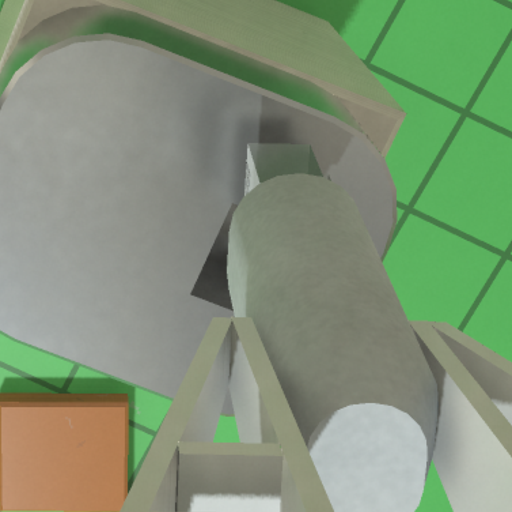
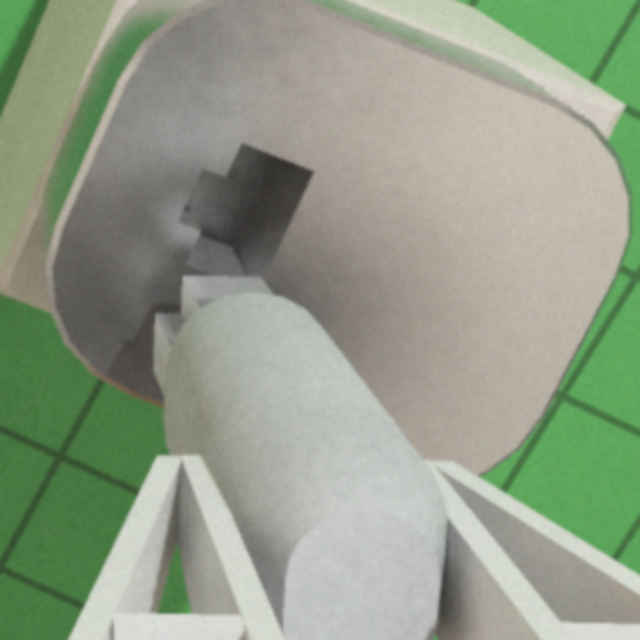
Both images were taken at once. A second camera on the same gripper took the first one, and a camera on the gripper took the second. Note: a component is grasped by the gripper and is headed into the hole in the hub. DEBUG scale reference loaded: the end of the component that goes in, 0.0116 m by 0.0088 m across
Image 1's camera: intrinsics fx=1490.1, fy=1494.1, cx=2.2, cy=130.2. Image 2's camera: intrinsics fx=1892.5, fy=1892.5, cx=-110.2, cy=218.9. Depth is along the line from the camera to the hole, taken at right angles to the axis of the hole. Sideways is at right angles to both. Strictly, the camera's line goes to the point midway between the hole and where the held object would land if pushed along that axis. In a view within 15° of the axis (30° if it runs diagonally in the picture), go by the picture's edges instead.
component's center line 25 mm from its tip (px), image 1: (307,294)
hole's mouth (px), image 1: (238,259)
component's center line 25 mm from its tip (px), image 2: (269,436)
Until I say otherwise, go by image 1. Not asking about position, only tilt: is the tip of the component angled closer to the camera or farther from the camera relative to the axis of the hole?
closer
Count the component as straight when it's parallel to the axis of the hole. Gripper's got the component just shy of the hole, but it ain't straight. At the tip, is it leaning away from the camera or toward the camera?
Toward
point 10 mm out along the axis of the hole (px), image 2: (267,251)
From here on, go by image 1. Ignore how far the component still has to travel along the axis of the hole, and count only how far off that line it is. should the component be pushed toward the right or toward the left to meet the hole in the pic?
toward the left
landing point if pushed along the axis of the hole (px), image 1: (268,179)
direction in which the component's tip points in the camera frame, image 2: [0.02, -0.21, 0.98]
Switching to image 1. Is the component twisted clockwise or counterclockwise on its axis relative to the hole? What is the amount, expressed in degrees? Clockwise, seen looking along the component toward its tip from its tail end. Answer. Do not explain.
21° counterclockwise
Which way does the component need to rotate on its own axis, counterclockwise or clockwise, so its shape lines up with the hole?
clockwise
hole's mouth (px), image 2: (249,218)
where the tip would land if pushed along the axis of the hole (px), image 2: (210,322)
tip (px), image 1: (275,193)
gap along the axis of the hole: 4.9 mm
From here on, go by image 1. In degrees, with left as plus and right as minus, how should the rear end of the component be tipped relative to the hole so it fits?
-2°
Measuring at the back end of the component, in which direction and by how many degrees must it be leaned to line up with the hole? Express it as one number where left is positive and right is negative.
-2°
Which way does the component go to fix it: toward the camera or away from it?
Away from the camera, 7.8 mm.
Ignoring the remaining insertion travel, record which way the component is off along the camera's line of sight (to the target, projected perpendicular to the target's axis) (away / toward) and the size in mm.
Toward, 7.8 mm
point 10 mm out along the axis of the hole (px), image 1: (249,293)
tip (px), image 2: (218,341)
